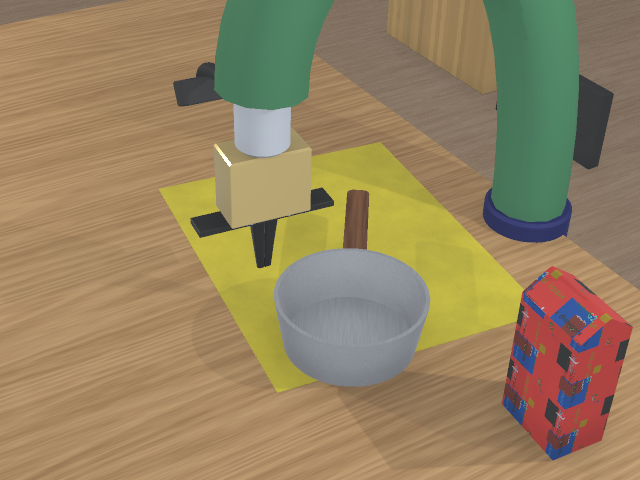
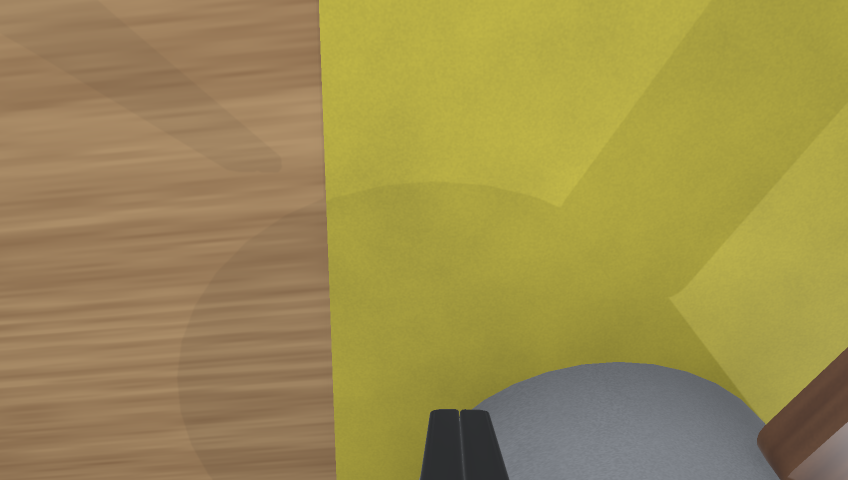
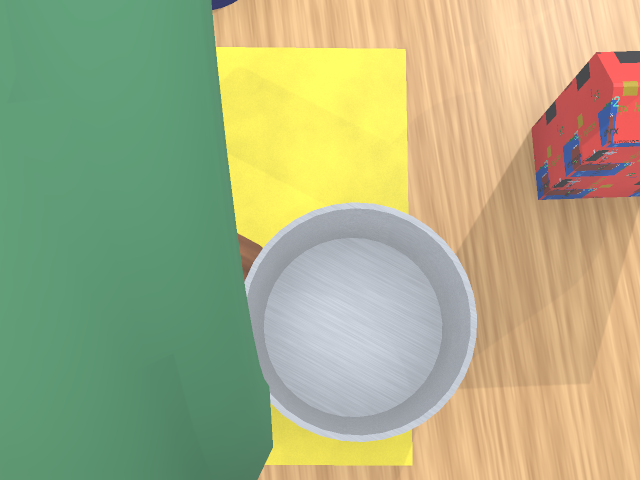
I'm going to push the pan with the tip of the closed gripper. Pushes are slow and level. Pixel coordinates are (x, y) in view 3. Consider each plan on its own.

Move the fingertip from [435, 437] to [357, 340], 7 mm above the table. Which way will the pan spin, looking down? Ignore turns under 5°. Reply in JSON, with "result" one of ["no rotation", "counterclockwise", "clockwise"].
{"result": "no rotation"}

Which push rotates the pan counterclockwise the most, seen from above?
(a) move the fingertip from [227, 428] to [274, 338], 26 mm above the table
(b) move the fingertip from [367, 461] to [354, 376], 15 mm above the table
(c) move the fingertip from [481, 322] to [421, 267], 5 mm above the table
(c)
